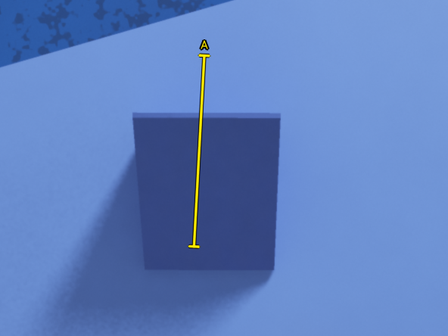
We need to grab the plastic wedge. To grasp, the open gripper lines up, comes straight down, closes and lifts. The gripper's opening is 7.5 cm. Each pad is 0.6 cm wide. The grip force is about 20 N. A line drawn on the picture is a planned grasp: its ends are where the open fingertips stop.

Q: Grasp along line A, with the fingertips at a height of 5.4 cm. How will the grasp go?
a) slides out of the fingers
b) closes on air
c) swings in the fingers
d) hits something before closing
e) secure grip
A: b
